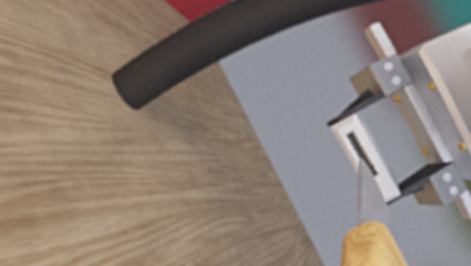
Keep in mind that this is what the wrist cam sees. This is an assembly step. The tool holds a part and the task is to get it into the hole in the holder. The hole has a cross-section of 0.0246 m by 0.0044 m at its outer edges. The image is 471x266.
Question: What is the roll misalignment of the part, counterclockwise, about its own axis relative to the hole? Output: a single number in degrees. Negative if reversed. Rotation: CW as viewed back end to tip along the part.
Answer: -2
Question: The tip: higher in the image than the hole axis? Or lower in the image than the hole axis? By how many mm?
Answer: lower, 2.8 mm
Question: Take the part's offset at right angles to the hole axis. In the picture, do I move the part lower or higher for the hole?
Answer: Move it higher in the picture.
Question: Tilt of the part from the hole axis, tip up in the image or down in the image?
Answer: up
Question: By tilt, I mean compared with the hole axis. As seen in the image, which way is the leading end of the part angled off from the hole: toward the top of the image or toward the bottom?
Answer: top
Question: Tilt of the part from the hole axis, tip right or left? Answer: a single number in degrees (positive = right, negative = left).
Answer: -1
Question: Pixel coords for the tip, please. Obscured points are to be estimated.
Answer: x=373, y=177
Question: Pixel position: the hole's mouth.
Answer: x=362, y=154
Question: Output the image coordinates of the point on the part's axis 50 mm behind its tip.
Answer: x=375, y=228
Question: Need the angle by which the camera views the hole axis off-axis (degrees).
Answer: 9 deg
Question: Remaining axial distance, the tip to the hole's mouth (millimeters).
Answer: Can't tell exactly when looking along the axis: about 29 to 54 mm. A side view would settle it.
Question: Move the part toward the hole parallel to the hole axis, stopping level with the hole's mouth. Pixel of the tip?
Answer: x=373, y=160
